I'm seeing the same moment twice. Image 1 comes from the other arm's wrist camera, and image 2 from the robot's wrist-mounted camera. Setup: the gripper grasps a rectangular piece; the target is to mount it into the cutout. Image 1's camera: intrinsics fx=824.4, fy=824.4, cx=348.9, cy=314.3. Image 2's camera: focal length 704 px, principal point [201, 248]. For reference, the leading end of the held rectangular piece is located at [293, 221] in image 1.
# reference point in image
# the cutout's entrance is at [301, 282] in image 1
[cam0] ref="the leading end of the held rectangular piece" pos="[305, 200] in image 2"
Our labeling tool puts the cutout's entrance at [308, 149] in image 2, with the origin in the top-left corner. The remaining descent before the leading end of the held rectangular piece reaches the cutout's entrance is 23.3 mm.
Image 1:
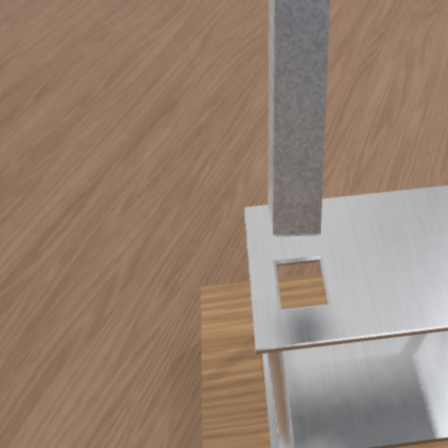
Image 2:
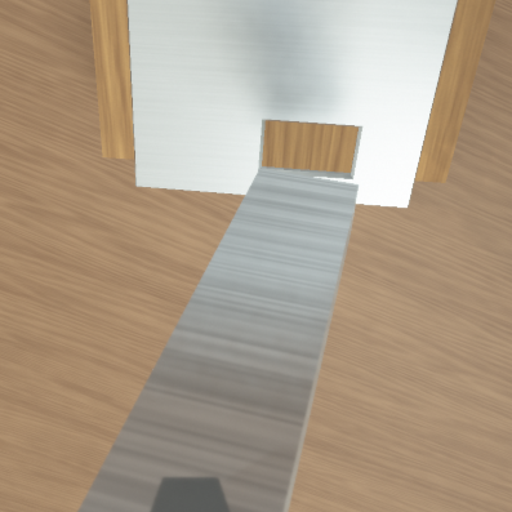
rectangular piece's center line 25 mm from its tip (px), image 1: [295, 142]
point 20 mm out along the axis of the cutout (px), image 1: [296, 231]
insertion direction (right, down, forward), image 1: [0.04, 0.76, 0.65]
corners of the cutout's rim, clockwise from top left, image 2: [265, 122], [359, 128], [350, 176], [261, 169]
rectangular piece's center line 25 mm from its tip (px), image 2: [287, 251]
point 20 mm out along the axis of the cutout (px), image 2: [309, 190]
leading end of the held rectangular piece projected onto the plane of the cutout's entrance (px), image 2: [305, 151]
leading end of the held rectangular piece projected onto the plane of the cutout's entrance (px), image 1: [299, 280]

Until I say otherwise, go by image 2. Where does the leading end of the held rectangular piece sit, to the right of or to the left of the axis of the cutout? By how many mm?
1 mm left

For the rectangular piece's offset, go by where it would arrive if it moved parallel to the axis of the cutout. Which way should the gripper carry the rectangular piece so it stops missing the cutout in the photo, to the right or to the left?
It should carry it to the right.

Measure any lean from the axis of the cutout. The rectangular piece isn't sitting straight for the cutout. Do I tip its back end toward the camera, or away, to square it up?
Away

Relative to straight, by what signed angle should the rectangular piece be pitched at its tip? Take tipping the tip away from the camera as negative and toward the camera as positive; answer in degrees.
+7.7°
